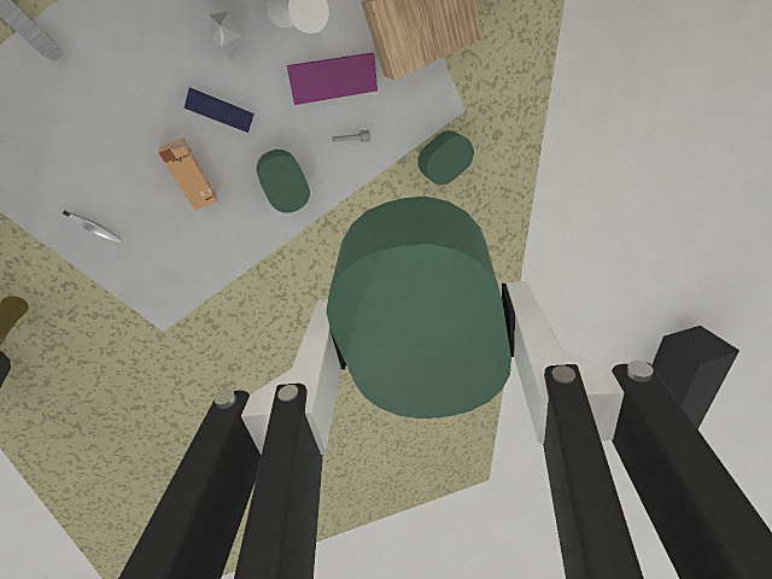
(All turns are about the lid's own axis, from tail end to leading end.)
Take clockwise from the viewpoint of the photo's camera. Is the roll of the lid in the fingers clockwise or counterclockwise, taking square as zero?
Counterclockwise
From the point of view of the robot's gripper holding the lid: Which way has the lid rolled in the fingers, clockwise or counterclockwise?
Counterclockwise
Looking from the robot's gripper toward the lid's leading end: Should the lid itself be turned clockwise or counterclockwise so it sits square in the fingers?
Clockwise
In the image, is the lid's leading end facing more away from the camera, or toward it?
Away
